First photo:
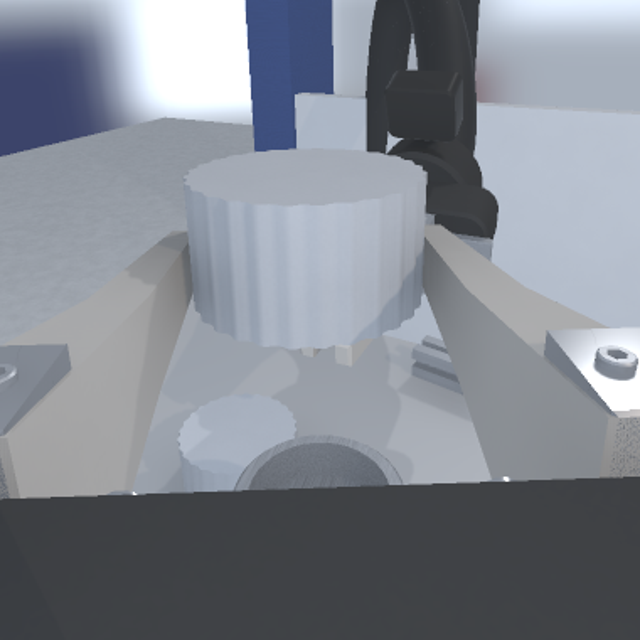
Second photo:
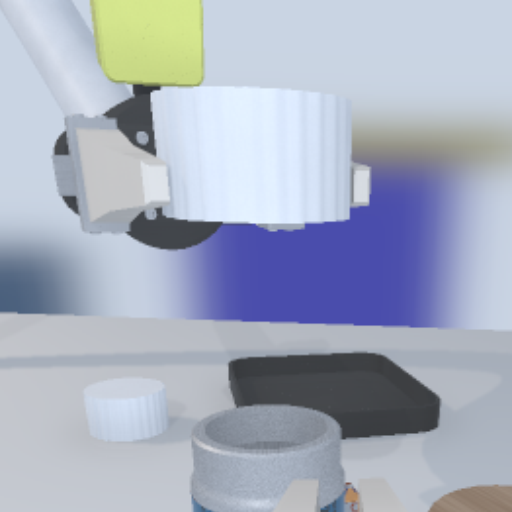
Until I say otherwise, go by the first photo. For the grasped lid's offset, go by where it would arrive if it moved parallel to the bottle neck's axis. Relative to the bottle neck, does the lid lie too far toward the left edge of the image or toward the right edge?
It lies too far toward the left edge.
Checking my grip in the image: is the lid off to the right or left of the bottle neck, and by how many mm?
Left, 0.9 mm
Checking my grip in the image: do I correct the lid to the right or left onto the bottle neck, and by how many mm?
Right, 0.9 mm
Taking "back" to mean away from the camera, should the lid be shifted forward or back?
back
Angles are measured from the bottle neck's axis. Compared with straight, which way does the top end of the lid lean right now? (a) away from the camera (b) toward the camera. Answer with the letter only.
a
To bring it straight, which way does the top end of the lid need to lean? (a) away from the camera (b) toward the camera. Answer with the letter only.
b
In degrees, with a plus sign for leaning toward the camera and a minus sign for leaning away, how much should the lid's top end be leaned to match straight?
+2°
